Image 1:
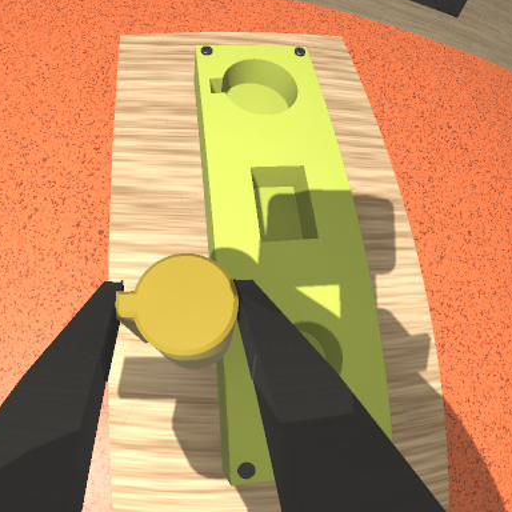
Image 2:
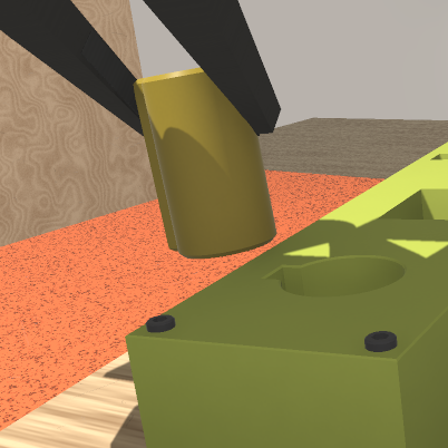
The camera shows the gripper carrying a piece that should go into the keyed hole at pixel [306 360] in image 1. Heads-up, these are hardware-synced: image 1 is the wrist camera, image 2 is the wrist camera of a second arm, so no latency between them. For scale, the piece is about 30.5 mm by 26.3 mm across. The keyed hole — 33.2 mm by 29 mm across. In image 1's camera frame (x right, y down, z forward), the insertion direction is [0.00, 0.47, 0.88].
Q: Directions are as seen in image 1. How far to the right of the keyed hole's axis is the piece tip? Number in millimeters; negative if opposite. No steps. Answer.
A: -40
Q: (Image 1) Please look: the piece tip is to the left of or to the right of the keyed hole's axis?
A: left
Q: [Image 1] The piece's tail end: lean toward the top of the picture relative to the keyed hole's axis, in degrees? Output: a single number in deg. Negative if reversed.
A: 2
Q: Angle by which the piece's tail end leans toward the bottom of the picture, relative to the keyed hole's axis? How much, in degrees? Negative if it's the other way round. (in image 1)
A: -2
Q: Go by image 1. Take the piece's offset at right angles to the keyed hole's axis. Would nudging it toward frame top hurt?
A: Yes
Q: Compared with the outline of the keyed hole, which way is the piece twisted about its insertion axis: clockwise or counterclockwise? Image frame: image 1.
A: It's twisted clockwise.
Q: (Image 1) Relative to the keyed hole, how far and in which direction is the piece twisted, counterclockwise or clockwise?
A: It's twisted 2° clockwise.
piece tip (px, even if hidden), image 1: (194, 333)
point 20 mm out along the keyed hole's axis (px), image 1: (324, 355)
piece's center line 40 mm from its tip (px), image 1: (186, 307)
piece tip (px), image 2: (228, 246)
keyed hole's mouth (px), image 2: (342, 274)
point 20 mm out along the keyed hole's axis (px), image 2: (332, 190)
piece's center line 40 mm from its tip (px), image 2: (197, 94)
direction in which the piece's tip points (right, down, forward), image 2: [0.18, 0.95, 0.24]
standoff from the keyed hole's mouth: 2 mm
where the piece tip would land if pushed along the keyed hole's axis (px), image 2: (229, 252)
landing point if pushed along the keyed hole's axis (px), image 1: (194, 333)
